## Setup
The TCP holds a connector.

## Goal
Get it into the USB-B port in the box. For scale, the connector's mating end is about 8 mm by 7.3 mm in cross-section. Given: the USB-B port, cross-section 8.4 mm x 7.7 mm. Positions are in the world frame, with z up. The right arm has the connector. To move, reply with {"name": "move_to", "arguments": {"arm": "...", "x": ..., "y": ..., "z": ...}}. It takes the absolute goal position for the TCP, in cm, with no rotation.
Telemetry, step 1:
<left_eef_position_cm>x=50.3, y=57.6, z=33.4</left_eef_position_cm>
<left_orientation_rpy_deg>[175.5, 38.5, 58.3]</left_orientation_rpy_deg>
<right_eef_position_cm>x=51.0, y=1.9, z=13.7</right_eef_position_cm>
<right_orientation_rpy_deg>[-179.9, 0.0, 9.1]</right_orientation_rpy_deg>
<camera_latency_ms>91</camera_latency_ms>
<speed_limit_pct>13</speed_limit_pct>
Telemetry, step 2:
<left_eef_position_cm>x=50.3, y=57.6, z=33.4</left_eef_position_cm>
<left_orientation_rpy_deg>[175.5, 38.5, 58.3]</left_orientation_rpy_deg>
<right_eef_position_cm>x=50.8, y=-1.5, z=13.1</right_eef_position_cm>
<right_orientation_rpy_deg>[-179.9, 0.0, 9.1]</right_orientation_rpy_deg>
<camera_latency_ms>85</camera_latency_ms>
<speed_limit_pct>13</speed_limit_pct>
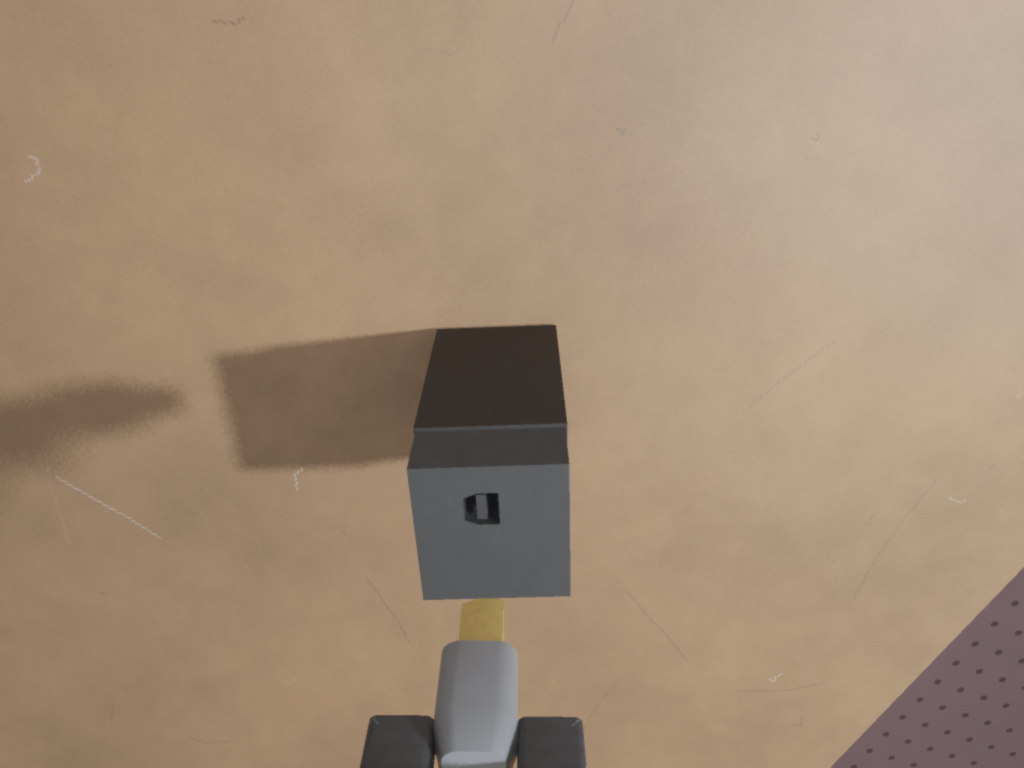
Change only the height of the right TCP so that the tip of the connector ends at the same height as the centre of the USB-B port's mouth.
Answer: {"name": "move_to", "arguments": {"arm": "right", "x": 50.8, "y": -1.5, "z": 9.8}}
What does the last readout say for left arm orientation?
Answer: [175.5, 38.5, 58.3]
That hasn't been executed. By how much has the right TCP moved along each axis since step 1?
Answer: x=-0.2, y=-3.4, z=-0.6
